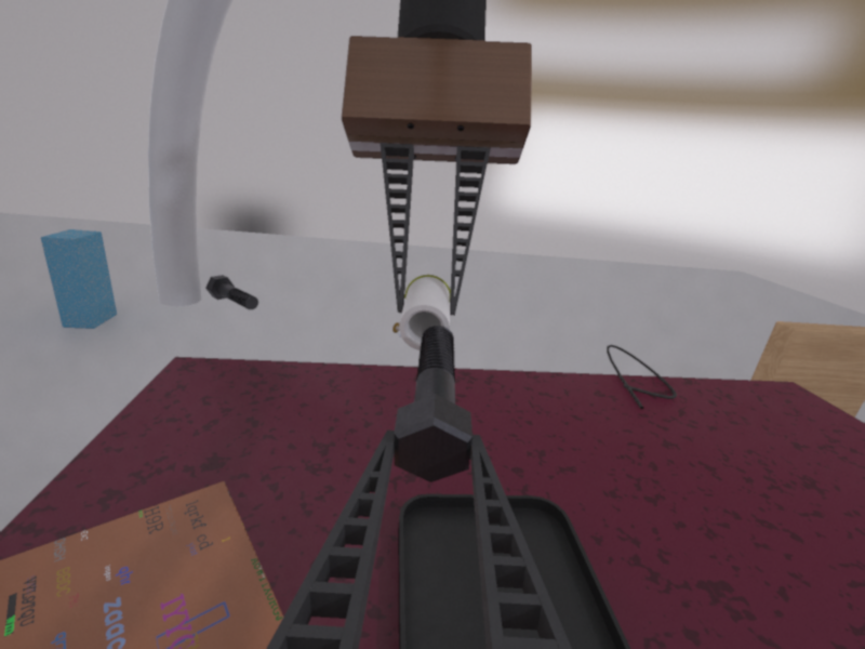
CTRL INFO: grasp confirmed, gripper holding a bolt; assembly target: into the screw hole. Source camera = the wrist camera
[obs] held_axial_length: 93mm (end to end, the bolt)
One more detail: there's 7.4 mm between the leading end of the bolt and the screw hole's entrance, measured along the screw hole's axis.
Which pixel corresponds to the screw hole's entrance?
(424,328)
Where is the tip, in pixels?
(437,339)
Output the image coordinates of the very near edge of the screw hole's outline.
(425,312)
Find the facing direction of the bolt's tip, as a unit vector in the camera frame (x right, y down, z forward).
[0.03, -0.47, 0.88]
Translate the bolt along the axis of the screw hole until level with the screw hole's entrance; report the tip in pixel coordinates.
(437,333)
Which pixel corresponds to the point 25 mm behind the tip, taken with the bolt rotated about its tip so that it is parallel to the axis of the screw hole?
(436,359)
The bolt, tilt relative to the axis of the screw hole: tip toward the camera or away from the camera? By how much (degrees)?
toward, 4°
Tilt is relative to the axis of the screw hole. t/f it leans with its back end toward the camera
false
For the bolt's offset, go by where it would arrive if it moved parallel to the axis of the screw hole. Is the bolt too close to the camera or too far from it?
Too far
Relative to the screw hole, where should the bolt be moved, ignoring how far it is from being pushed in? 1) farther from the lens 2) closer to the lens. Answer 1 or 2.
2
